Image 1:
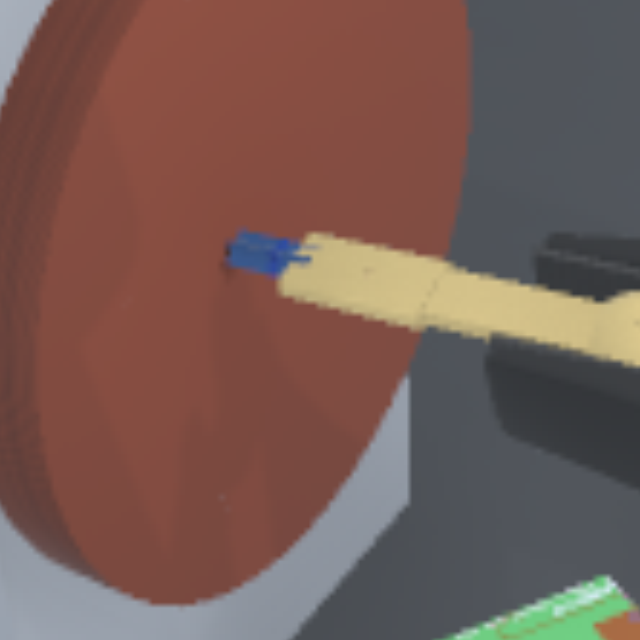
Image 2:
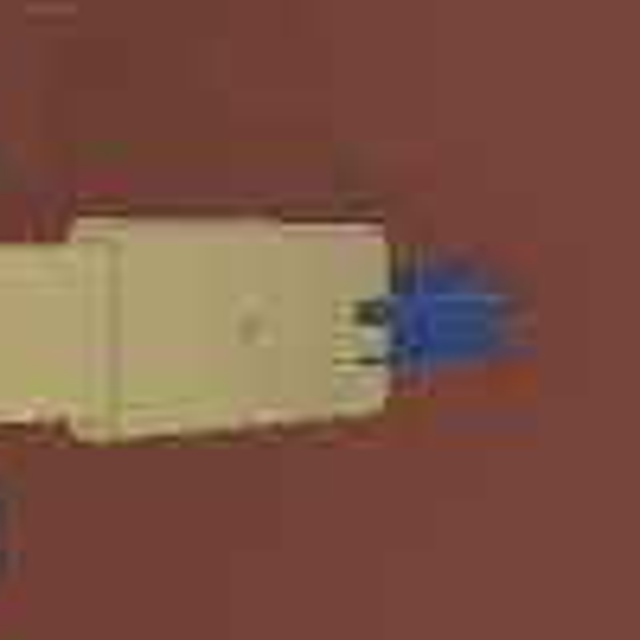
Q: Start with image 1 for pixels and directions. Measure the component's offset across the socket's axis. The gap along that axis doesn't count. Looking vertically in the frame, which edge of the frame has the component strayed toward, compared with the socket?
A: The top edge

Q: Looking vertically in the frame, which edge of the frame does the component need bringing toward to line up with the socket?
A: The bottom edge

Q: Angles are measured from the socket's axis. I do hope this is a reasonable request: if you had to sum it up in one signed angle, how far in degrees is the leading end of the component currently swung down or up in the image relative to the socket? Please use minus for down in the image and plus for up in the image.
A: -4°

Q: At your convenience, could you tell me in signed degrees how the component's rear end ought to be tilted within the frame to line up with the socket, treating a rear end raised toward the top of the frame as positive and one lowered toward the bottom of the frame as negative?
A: -4°

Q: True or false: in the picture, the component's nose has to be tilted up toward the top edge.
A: True

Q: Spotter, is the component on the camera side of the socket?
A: Yes

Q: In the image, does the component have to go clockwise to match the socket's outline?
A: Yes.
